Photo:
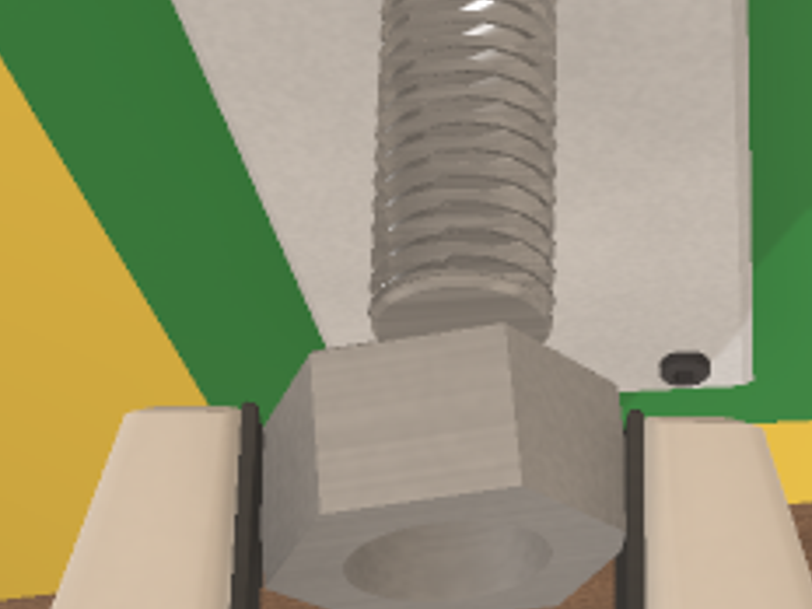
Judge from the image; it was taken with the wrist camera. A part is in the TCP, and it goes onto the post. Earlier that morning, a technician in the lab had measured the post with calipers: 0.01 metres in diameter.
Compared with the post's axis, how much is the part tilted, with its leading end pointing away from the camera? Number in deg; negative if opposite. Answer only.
0
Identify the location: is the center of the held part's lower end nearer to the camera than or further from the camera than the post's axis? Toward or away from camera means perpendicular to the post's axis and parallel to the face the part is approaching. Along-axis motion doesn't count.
nearer
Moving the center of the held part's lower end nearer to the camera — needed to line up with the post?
no
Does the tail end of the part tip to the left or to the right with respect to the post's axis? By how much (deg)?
right, 6°
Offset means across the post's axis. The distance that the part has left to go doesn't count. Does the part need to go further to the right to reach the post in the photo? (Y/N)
Y
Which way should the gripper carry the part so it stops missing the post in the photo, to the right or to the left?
It should carry it to the right.
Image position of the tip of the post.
(461, 330)
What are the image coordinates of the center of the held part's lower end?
(433, 407)
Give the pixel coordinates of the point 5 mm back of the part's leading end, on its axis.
(441, 497)
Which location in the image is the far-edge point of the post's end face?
(459, 372)
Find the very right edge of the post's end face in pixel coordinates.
(552, 331)
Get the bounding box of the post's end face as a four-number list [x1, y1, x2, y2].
[370, 284, 552, 372]
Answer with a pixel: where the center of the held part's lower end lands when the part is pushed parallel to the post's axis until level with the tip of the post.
(436, 304)
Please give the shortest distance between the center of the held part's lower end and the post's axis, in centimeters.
0.30 cm
